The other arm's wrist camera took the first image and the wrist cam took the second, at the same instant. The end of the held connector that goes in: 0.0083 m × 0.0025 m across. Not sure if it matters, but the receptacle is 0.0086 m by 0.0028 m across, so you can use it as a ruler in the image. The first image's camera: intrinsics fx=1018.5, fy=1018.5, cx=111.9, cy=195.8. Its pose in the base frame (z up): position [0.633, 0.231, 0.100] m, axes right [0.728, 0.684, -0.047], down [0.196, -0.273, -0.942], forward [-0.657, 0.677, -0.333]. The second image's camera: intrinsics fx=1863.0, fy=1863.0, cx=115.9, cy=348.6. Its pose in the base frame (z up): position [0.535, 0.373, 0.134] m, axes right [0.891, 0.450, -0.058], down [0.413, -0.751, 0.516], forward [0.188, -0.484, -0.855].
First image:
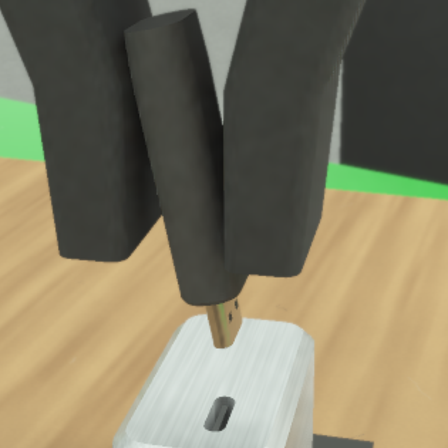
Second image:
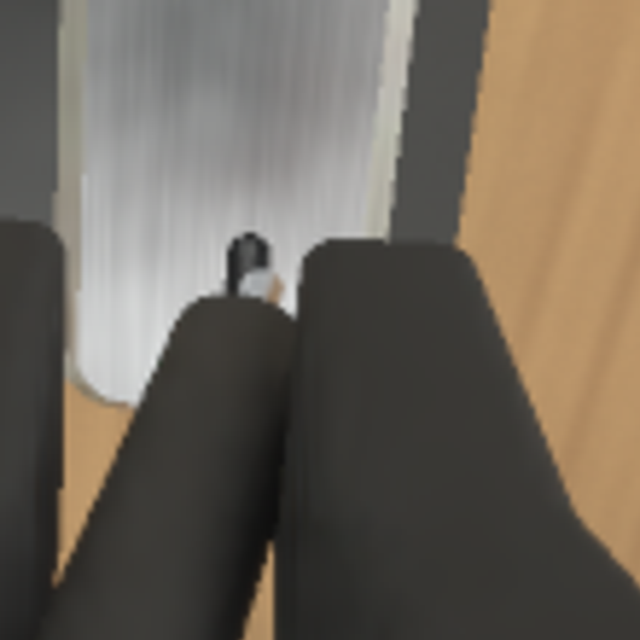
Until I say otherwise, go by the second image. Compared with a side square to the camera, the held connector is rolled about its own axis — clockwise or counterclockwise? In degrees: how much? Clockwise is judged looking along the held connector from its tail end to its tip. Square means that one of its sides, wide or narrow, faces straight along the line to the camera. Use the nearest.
13 deg counterclockwise
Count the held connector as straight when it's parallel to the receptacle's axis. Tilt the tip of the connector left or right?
Left
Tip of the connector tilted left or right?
Right
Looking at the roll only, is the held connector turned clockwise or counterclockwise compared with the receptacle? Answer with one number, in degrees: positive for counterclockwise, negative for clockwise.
0
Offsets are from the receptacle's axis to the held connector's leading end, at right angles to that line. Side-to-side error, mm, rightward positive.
1 mm
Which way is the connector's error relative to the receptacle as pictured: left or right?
Right
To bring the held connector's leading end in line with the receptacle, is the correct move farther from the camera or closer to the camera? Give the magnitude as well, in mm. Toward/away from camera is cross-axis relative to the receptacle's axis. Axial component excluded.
3 mm farther
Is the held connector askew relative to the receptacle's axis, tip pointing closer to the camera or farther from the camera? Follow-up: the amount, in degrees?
1 deg farther
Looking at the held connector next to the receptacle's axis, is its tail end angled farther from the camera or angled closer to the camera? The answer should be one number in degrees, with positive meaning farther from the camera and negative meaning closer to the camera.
-1
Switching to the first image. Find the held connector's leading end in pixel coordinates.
[228, 335]
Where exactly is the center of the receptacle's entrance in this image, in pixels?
[219, 413]
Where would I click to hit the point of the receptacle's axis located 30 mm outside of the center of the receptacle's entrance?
[216, 192]
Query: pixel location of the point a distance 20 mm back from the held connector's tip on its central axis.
[196, 187]
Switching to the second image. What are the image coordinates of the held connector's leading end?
[260, 329]
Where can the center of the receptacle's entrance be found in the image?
[246, 292]
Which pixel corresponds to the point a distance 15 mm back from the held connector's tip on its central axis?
[208, 470]
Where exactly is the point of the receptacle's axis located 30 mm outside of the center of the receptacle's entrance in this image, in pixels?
[247, 584]
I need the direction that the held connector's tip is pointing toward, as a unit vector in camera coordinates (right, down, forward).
[0.25, -0.50, 0.83]
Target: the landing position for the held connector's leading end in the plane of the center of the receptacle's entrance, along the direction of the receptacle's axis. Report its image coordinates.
[259, 252]
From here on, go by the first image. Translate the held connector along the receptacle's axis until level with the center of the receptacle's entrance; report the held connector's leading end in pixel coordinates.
[229, 402]
